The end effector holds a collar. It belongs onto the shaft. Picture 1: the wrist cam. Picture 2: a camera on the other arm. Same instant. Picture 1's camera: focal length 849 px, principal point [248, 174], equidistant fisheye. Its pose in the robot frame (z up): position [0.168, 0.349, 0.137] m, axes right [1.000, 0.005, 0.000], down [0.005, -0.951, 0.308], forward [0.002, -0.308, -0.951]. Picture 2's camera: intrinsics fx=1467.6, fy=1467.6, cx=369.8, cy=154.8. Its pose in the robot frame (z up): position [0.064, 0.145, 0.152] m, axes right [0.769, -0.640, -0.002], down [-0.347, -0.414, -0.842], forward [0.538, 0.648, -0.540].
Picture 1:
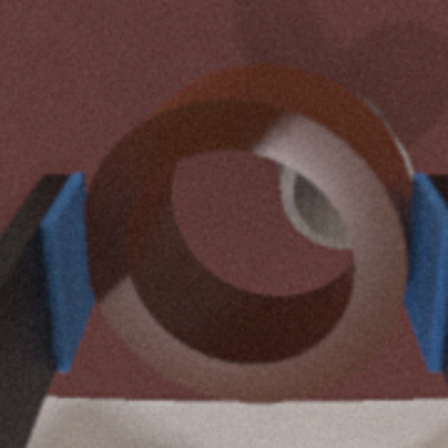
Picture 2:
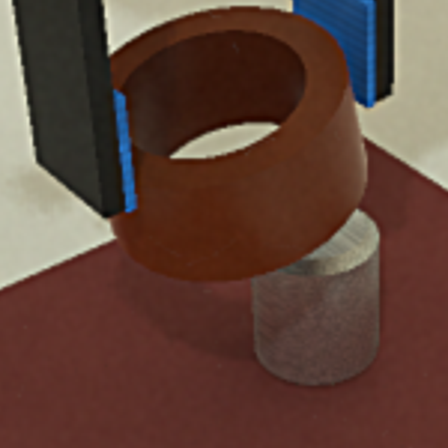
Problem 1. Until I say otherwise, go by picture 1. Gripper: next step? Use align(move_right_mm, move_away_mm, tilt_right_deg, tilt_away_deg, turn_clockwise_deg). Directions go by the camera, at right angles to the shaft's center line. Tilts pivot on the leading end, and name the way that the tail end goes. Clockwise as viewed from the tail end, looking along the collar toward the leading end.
align(12.3, 5.0, 13, 1, 0)
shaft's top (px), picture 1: [349, 190]
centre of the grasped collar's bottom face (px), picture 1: [269, 205]
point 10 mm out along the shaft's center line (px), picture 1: [356, 212]
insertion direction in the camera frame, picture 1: [0.00, -0.31, 0.95]
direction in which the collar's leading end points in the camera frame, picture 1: [0.22, -0.33, 0.92]
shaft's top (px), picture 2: [313, 227]
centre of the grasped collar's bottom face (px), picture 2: [238, 185]
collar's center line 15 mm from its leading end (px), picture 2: [217, 114]
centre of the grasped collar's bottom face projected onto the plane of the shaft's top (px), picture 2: [242, 251]
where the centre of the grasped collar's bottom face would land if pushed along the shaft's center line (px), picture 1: [267, 177]
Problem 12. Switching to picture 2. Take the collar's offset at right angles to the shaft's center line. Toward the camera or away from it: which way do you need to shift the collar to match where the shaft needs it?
Away
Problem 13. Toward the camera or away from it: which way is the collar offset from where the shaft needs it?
Toward
